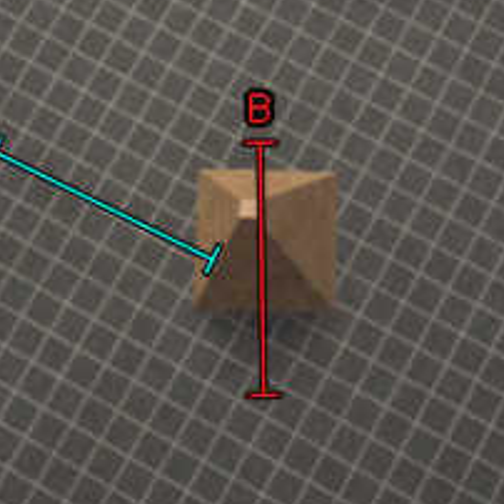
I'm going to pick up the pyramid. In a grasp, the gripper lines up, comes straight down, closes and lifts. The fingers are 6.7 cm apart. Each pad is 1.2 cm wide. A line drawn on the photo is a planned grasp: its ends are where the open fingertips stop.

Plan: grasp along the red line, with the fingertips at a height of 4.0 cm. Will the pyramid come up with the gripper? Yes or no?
Yes
